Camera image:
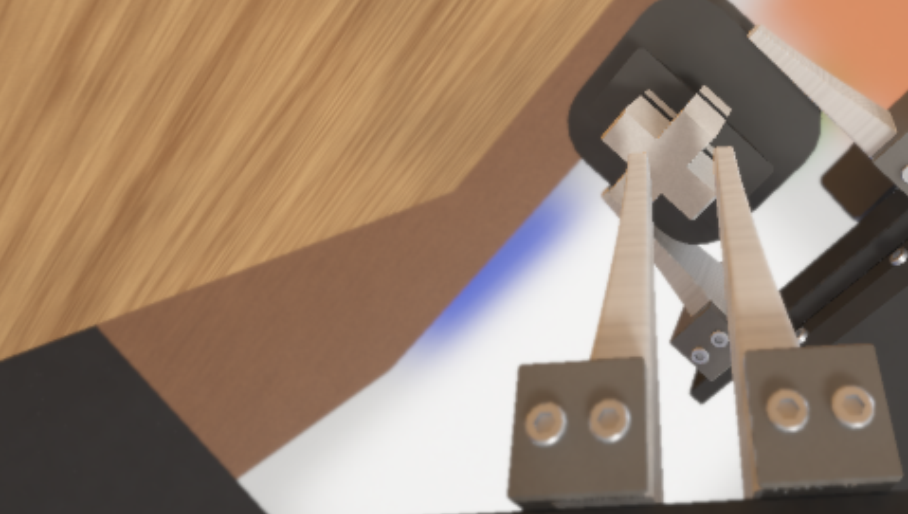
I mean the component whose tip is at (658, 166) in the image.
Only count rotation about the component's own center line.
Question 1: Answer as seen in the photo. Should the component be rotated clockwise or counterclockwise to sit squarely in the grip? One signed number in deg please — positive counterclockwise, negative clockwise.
-1

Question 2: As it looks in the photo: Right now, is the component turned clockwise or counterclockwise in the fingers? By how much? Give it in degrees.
counterclockwise, 1 degree
